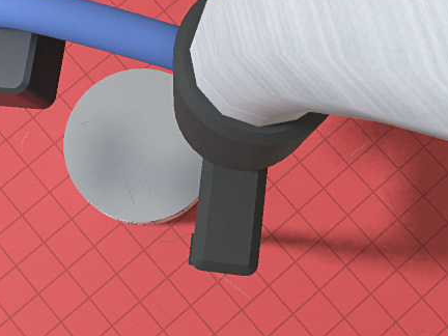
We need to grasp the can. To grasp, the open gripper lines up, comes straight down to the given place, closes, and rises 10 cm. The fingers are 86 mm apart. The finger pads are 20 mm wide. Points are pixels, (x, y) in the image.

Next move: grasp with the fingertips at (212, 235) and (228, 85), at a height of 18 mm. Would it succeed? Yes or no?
No
